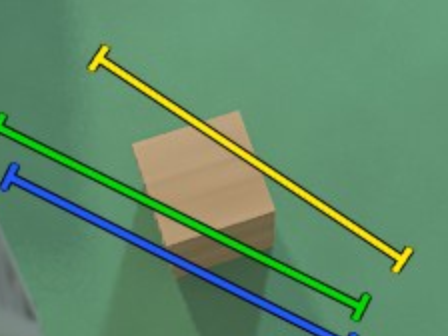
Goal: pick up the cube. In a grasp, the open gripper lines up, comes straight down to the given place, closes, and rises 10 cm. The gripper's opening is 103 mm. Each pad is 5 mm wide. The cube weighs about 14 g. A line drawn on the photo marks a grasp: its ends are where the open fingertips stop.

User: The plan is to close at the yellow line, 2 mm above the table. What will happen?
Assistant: It slips out as the fingers close.
